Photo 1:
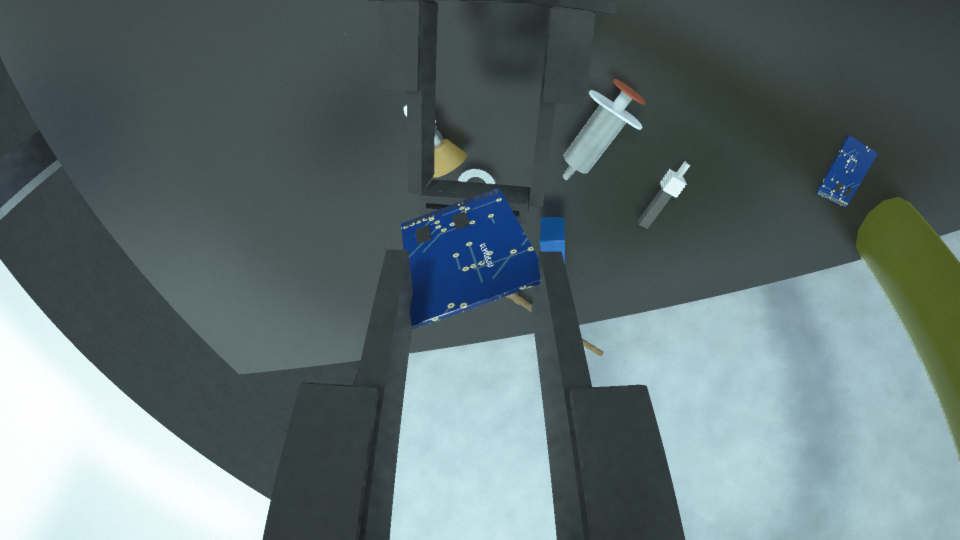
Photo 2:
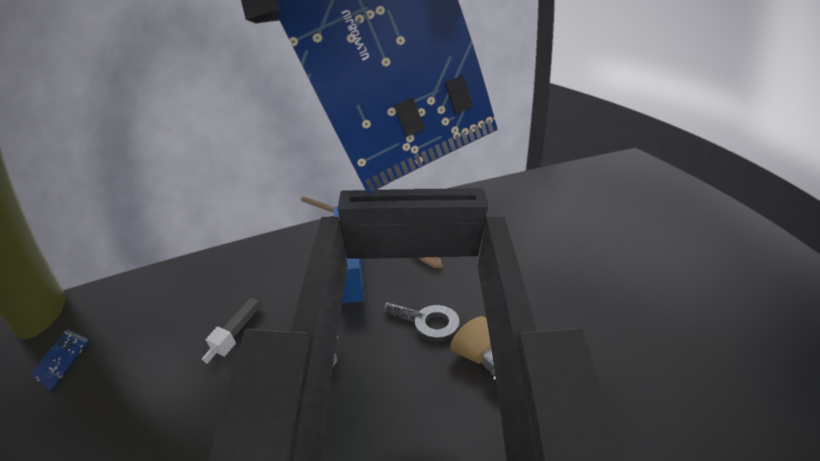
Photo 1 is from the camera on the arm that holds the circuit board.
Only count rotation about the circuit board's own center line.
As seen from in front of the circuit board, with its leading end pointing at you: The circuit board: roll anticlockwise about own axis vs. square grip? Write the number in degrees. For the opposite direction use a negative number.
-18
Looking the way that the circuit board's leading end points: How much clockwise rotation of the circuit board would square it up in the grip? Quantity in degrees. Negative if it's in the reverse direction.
18
